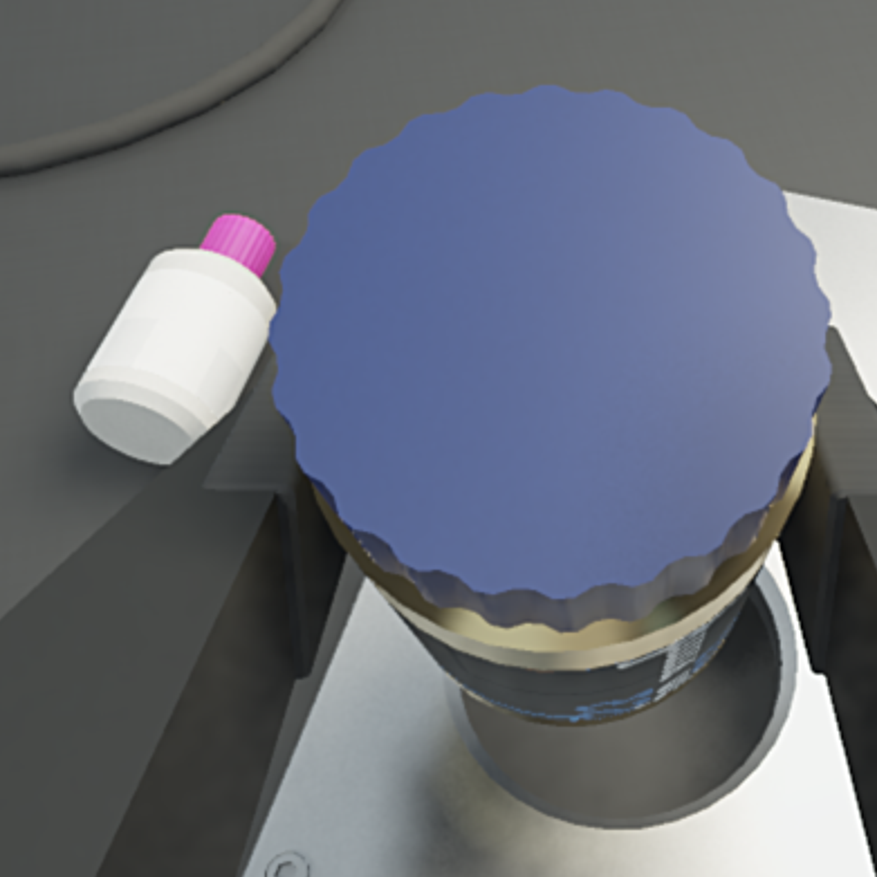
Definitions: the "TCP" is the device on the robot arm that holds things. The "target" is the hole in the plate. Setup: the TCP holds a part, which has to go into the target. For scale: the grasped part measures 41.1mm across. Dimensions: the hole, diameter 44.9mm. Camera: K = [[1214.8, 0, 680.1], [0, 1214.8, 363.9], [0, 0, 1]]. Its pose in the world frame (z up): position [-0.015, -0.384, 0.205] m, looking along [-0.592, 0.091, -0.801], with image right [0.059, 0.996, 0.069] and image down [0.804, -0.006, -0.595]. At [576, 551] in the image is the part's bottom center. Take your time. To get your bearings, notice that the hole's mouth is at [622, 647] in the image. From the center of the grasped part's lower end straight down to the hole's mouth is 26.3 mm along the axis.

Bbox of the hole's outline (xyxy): [457, 505, 783, 812]
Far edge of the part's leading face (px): [583, 407]
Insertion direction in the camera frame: [-0.07, 0.59, 0.80]
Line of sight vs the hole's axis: 23 degrees
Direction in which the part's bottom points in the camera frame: [-0.06, 0.38, 0.92]
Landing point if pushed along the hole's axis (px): [576, 641]

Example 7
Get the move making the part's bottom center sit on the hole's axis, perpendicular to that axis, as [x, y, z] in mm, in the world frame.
[1.0, 6.2, 0.0]

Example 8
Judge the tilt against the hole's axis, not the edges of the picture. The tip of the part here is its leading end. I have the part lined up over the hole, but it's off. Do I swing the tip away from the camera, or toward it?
Toward the camera.

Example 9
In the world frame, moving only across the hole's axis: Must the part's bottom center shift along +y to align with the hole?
Yes

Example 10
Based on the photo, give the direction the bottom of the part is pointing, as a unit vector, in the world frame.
[-0.24, 0.03, -0.97]

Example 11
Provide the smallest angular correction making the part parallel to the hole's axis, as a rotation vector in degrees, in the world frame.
[-1, -14, 0]

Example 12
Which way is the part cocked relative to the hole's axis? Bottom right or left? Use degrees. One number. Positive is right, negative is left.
1

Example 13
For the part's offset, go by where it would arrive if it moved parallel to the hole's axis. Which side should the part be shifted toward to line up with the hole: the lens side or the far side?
the lens side
